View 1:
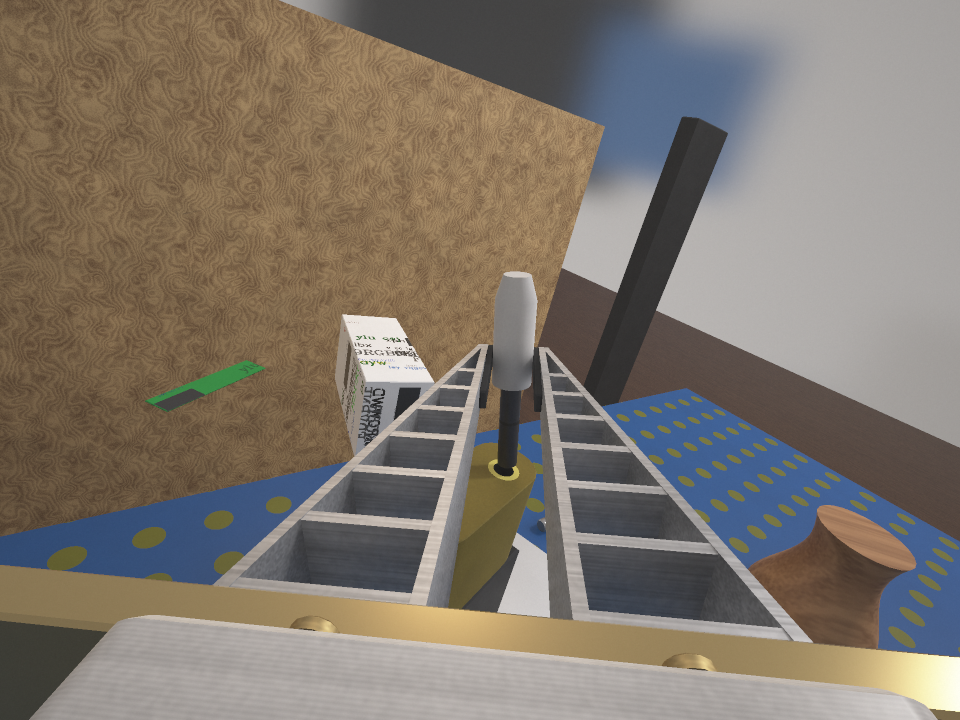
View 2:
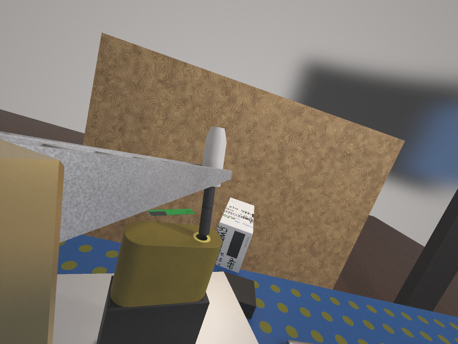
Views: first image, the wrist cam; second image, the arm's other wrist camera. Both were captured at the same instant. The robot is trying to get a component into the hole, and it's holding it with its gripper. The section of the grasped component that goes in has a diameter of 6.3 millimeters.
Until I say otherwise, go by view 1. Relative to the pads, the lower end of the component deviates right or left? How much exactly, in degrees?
0.0 degrees
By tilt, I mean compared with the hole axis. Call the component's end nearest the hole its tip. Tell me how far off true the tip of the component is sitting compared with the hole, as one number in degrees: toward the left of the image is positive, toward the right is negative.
-11.7°
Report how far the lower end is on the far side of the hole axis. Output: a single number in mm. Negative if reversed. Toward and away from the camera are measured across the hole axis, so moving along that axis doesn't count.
0
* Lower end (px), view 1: (506, 464)
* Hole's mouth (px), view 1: (503, 469)
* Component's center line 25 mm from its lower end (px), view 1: (510, 396)
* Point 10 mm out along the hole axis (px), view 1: (511, 444)
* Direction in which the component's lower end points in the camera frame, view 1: [-0.02, 0.92, 0.39]
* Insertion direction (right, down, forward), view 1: [-0.23, 0.89, 0.40]
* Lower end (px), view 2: (203, 234)
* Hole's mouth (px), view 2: (201, 237)
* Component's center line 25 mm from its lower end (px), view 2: (209, 193)
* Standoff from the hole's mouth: 2 mm
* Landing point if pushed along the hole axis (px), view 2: (202, 237)
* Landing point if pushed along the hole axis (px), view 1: (505, 469)
